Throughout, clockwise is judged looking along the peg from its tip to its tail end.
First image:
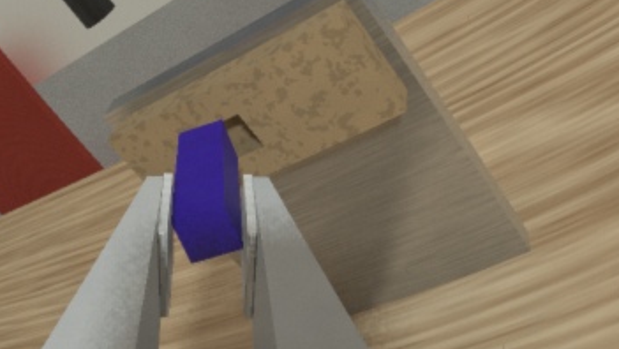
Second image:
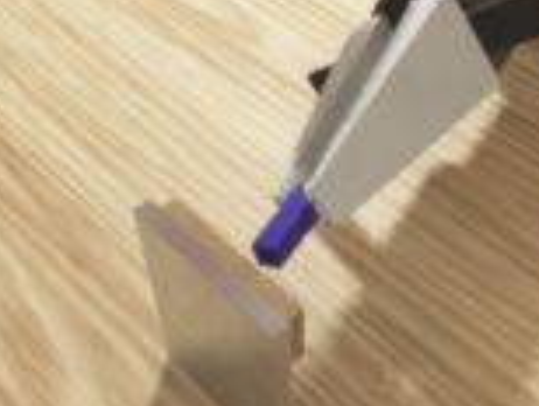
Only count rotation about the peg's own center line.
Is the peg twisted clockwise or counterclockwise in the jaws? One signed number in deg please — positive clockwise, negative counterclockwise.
+21
